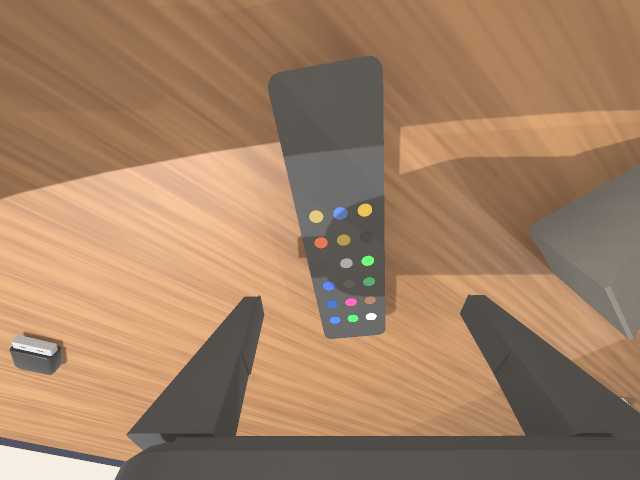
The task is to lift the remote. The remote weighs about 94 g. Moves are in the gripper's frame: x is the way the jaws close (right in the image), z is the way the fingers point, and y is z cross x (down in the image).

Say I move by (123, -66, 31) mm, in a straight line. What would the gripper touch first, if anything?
The wedge
